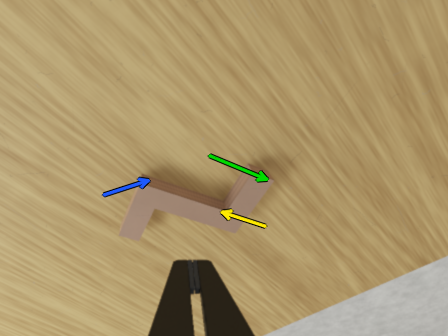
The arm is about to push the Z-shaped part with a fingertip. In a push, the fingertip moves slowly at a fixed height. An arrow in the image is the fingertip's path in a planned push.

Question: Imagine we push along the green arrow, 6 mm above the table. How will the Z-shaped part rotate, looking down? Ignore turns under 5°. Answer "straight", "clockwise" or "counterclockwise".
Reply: clockwise
